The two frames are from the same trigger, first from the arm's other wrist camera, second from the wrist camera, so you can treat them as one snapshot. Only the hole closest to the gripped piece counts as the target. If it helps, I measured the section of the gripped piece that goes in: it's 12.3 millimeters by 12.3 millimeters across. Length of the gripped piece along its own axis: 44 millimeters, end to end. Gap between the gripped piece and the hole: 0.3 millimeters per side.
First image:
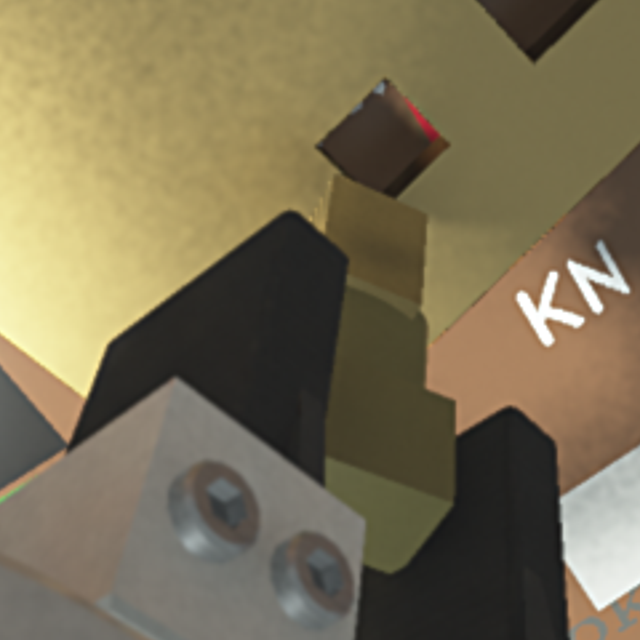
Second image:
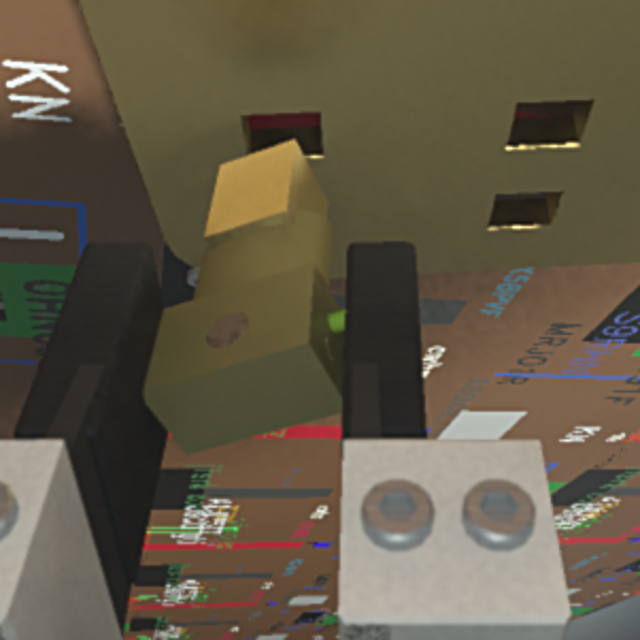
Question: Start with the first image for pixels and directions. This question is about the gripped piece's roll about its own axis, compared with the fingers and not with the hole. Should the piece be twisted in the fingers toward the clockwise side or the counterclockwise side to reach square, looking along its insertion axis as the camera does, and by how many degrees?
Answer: the clockwise side, 22 degrees

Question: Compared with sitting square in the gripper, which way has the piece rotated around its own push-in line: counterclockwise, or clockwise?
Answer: It has rotated counterclockwise, by 22 degrees.

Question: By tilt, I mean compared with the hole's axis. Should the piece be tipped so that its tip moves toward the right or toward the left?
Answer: Its tip should move toward the left.

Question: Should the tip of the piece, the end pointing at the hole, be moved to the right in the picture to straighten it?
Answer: No

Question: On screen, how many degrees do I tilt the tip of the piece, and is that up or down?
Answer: 18°, down

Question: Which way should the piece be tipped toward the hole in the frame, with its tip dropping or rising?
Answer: dropping

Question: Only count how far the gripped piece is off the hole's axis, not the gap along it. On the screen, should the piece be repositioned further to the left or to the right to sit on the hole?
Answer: It should be repositioned further to the right.

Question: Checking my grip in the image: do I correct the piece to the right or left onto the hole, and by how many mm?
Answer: Right, 5.9 mm

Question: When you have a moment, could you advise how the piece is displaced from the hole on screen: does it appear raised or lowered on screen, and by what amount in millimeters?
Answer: Lowered, 6.5 mm

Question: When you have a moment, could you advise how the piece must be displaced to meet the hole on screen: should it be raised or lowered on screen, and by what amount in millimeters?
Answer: Raised, 6.5 mm

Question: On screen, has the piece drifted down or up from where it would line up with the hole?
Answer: Down

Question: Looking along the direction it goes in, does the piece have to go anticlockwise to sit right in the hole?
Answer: No

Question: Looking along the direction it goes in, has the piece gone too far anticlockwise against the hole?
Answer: Yes

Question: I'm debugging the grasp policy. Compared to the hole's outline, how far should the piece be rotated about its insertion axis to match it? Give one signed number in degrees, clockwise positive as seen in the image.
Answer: 22°
